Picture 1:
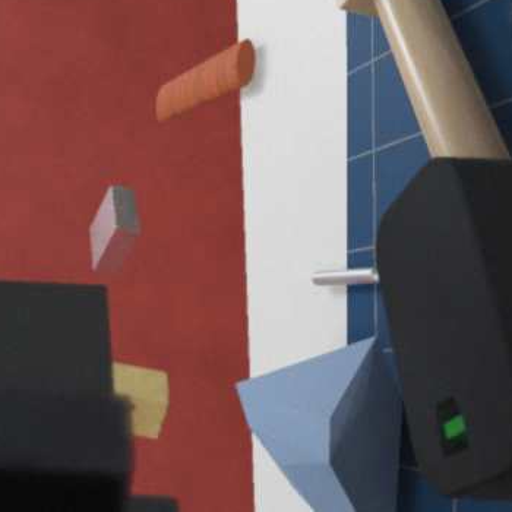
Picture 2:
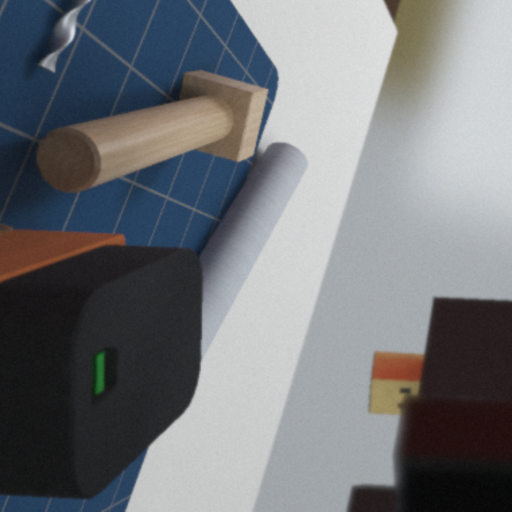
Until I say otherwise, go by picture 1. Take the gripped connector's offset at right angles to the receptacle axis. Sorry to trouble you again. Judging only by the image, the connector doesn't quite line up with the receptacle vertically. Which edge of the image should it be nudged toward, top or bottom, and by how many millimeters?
Bottom, 1.5 mm
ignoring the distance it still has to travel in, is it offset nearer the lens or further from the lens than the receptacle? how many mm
further from the lens, 0.9 mm
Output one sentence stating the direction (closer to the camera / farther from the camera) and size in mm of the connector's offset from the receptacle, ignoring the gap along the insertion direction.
The connector is 0.9 mm farther from the camera.
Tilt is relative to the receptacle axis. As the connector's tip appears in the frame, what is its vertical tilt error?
Tip tilted down
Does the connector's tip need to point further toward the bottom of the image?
No
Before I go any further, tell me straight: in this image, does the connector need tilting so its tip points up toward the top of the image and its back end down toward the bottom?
Yes
